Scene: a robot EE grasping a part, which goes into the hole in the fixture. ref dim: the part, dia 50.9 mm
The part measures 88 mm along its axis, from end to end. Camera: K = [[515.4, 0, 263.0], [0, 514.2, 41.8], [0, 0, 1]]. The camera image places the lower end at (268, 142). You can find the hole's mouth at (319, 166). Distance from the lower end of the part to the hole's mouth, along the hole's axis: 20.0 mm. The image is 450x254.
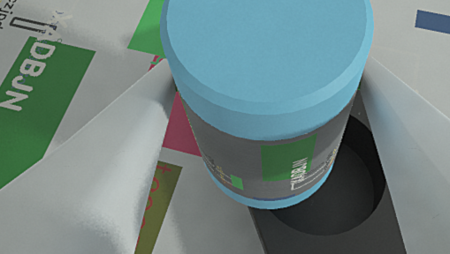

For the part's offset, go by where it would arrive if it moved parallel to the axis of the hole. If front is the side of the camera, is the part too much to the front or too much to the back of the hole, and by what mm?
Too much to the back, 1.9 mm.
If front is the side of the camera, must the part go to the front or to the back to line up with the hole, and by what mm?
To the front, 1.9 mm.
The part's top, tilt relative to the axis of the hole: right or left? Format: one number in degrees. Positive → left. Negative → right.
-1
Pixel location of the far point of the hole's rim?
(321, 106)
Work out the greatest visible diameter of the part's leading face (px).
122 px
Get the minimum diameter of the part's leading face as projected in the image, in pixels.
116 px
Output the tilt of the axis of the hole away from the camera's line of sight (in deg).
18°
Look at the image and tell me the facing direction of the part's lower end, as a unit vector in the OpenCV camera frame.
[0.02, 0.52, 0.86]
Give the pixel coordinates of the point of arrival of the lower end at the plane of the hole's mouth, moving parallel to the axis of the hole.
(270, 159)
